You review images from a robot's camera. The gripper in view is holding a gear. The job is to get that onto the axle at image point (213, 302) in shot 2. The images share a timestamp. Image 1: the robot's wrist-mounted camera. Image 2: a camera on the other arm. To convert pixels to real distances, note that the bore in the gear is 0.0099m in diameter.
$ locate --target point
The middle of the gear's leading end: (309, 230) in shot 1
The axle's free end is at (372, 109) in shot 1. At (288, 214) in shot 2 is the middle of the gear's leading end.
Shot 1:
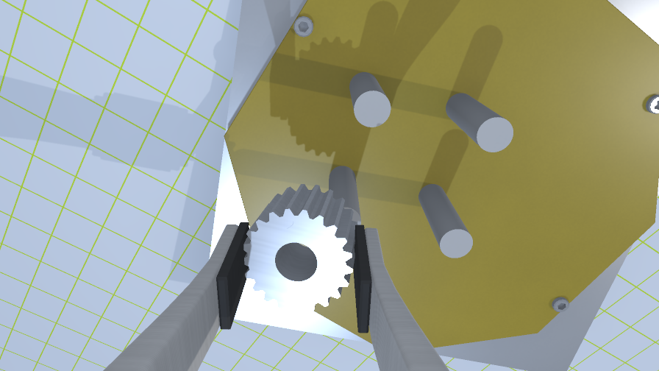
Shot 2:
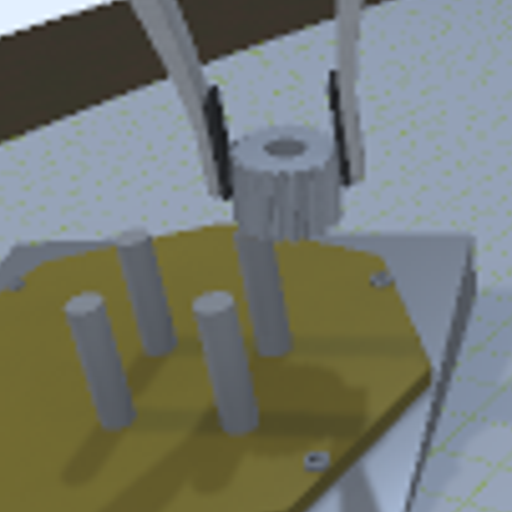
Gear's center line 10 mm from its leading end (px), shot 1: (302, 246)
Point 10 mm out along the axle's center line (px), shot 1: (375, 118)
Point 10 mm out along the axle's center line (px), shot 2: (204, 263)
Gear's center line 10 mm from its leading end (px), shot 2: (286, 178)
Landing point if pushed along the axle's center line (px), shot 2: (291, 227)
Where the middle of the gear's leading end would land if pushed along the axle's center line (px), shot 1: (310, 224)

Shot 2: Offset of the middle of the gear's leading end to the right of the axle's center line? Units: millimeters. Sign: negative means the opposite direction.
21

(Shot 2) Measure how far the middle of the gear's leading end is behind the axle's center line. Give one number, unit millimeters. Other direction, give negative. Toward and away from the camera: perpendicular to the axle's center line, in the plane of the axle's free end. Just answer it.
29

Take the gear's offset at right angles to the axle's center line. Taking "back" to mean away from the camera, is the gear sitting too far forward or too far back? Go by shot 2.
too far back

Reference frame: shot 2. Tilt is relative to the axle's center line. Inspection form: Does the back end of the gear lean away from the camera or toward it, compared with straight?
The back end leans 5° toward the camera.

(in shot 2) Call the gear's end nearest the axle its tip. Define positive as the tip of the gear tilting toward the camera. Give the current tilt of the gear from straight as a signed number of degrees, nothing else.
-5

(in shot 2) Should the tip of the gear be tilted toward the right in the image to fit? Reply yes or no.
yes

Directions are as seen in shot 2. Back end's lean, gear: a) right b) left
a
